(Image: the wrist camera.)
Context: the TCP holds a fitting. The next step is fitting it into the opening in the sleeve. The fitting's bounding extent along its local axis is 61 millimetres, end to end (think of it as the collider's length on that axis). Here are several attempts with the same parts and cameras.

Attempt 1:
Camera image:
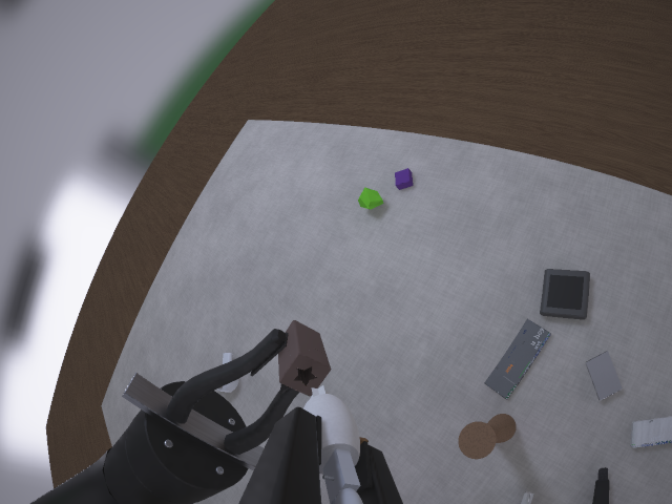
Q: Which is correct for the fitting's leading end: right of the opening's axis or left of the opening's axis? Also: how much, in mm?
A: 4 mm right

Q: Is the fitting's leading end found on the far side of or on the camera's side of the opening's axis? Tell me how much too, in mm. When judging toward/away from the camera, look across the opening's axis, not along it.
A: 3 mm to the far side

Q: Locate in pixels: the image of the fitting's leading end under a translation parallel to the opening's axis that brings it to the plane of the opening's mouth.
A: (316, 380)

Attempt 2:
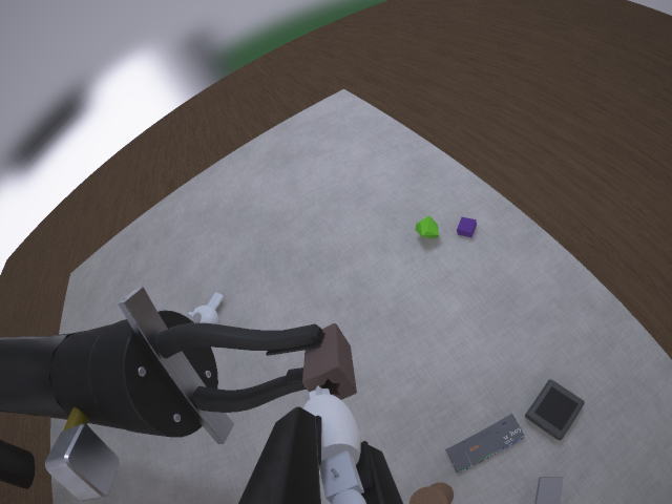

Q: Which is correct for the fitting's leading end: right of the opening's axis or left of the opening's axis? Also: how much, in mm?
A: 4 mm left

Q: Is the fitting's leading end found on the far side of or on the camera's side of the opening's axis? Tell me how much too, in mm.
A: 2 mm to the far side

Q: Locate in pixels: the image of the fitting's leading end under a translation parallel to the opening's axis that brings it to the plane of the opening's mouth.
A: (319, 391)

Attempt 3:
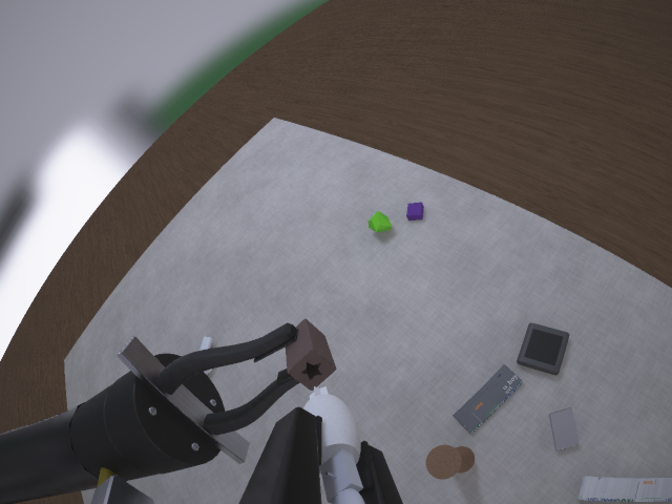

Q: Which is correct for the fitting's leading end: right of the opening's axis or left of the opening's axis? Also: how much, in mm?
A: 1 mm right

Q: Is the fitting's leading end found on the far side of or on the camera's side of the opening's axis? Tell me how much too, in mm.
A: 1 mm to the camera's side

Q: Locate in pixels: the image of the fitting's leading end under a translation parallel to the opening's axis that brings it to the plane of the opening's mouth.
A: (313, 367)

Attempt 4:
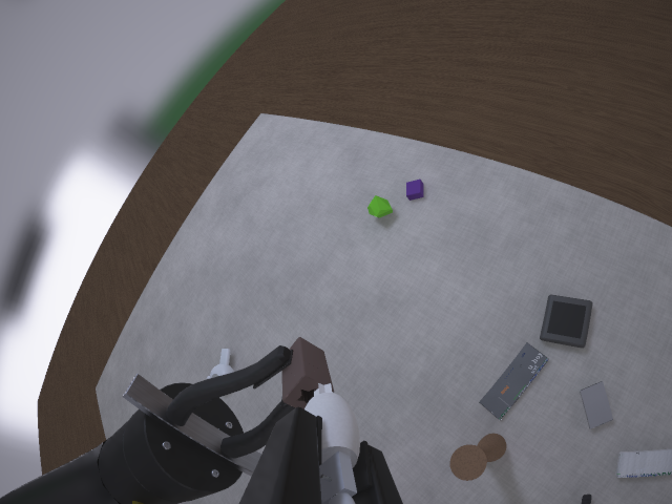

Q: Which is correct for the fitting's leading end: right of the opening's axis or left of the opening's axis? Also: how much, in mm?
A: 6 mm right

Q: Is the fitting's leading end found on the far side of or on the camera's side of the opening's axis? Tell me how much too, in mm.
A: 7 mm to the camera's side

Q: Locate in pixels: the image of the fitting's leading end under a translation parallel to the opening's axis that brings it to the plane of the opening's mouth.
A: (321, 379)

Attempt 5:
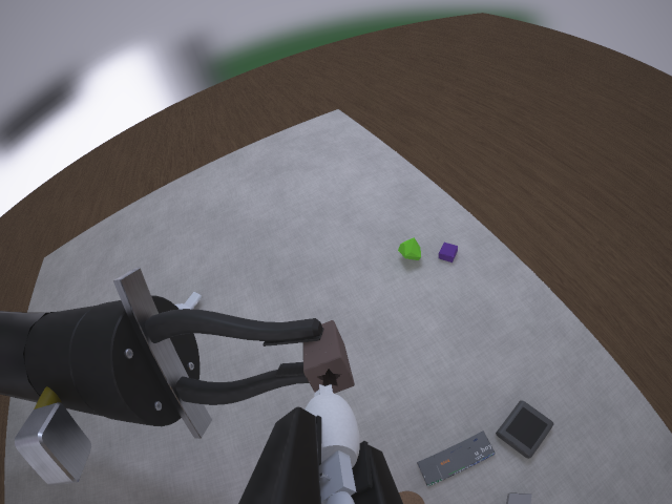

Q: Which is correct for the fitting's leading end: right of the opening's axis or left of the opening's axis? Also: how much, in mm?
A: 2 mm left

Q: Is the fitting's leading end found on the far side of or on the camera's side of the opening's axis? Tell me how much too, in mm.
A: 2 mm to the far side

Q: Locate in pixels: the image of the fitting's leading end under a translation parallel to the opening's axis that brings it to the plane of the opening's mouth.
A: (323, 383)

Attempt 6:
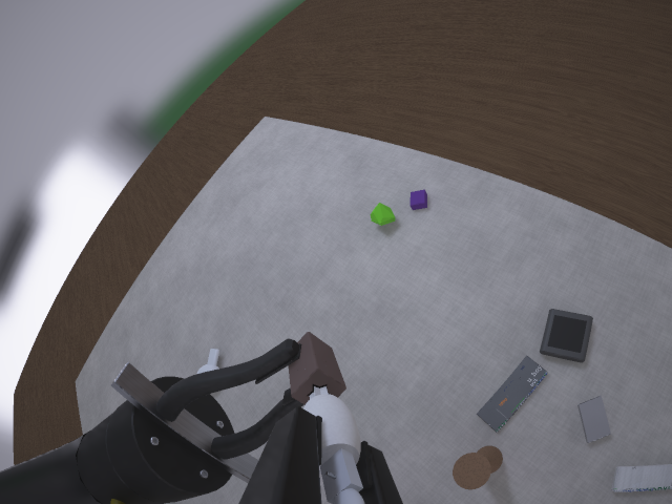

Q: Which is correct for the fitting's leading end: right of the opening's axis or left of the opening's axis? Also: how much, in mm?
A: 0 mm

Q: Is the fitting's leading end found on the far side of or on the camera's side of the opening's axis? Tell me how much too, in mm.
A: 0 mm

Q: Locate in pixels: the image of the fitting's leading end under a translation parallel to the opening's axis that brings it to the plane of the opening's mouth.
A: (319, 392)
